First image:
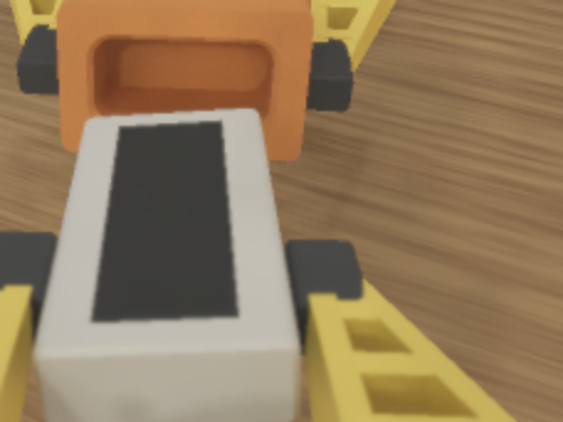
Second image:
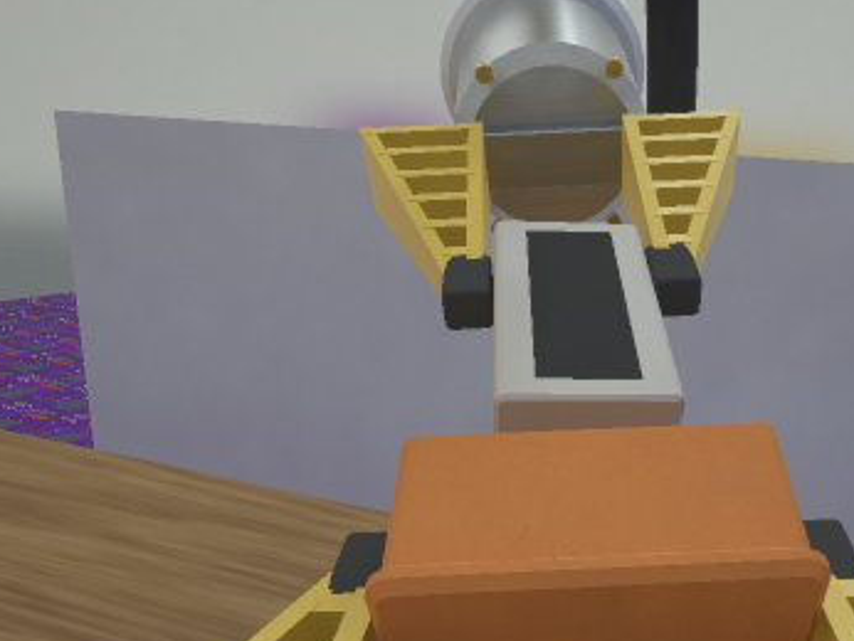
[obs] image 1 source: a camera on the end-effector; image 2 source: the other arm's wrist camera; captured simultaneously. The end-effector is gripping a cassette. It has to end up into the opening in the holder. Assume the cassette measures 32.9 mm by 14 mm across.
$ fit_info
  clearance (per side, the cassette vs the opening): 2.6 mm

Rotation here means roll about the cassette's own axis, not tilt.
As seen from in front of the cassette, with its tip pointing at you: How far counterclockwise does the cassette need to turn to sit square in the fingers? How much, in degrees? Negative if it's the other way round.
5
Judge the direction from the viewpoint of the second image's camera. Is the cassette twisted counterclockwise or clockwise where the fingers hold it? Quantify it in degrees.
5 deg clockwise
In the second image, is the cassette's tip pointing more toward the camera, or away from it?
toward
